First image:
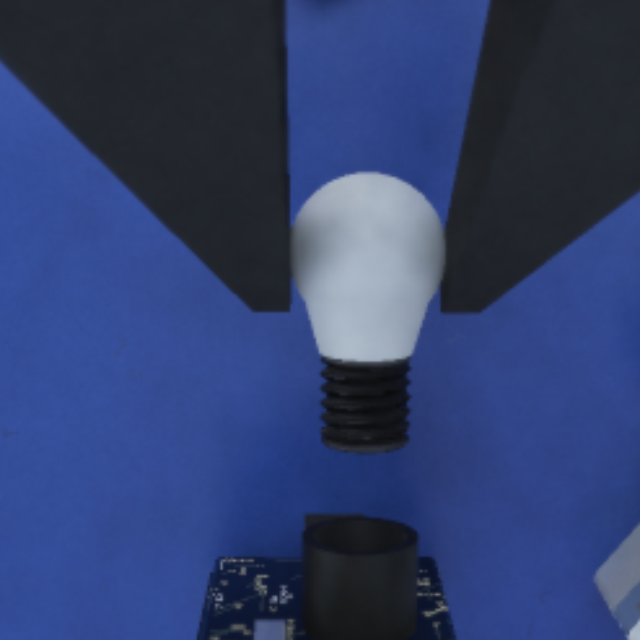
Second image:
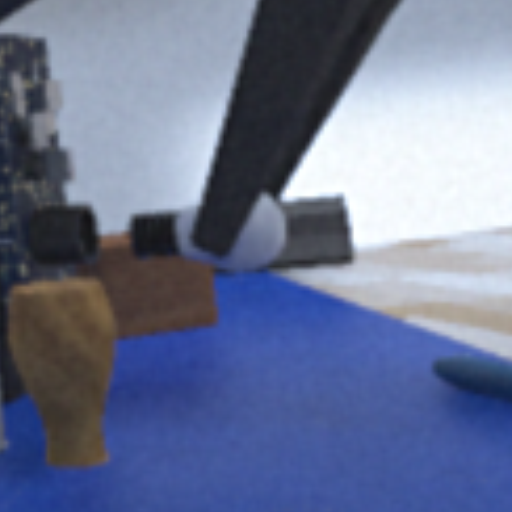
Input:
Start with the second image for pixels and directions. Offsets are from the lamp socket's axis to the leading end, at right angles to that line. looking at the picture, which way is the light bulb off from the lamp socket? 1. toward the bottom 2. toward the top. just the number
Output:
1
